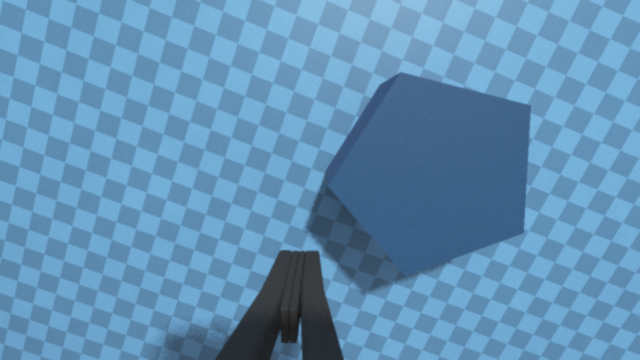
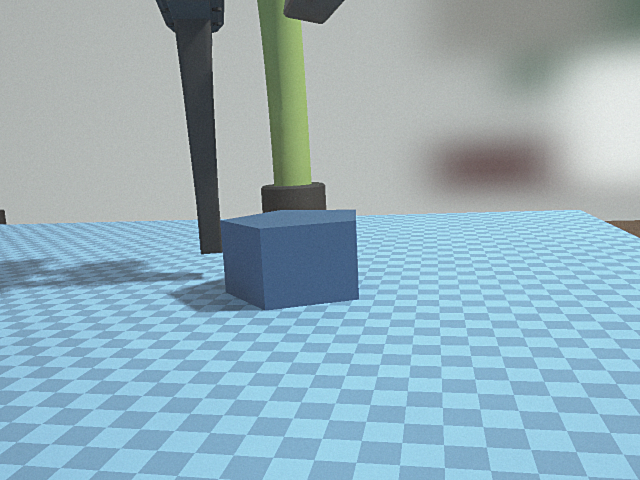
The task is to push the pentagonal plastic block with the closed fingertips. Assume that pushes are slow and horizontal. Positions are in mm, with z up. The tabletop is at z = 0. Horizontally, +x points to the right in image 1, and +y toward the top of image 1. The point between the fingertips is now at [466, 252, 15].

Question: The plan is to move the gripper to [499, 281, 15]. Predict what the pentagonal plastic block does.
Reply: It slides along with almost no turn.

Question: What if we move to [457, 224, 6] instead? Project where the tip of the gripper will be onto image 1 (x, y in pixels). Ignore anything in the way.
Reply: [283, 310]
